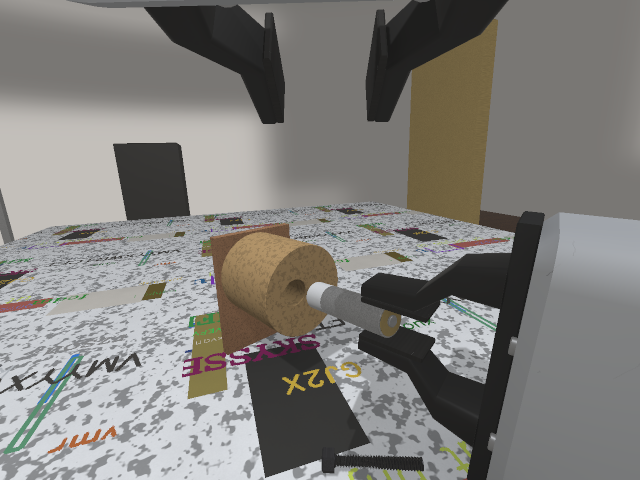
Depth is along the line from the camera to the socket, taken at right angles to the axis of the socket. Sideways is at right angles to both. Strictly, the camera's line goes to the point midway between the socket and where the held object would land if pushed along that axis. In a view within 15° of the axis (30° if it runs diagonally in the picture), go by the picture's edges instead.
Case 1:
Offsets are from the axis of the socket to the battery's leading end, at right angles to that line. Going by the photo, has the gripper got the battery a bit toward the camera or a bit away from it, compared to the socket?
A bit away from the camera, 6.3 mm.
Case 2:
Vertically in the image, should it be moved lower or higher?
Lower
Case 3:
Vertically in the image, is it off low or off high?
High
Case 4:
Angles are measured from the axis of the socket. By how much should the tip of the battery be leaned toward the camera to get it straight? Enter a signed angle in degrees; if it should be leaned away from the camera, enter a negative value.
7°
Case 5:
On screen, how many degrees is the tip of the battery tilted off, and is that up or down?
2°, down
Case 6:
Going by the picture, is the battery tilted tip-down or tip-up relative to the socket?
tip-down
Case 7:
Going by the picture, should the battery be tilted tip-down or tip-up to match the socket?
tip-up
